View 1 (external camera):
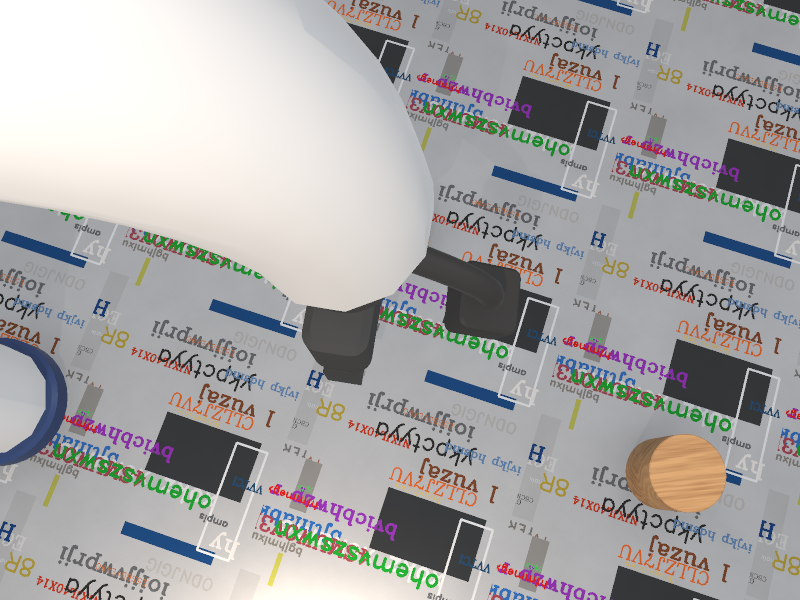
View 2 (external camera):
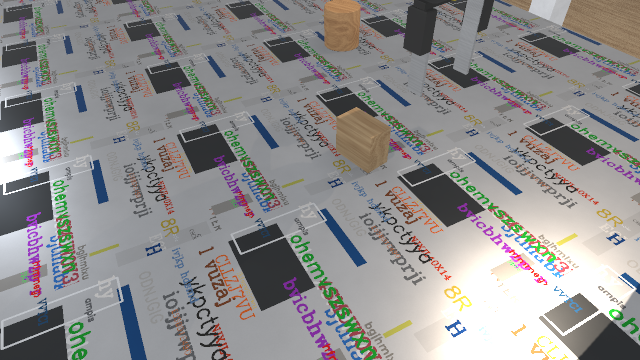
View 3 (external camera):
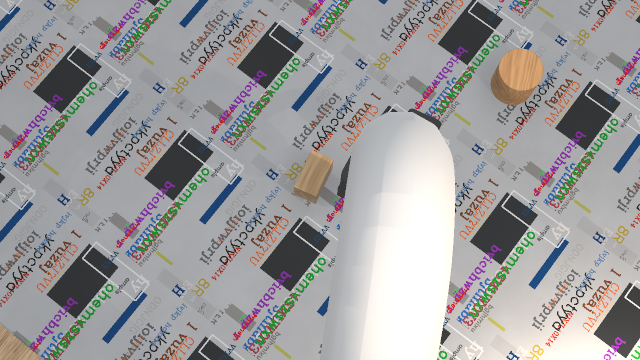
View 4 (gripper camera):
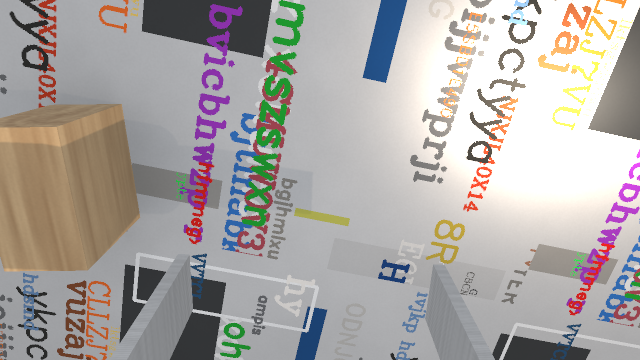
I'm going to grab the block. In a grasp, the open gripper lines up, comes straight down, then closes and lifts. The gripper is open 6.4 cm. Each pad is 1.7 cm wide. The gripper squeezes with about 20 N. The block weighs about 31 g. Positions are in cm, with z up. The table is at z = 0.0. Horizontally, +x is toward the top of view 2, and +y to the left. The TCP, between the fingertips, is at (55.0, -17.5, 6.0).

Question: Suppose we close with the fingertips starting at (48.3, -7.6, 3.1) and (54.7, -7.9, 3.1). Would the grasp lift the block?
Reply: No.
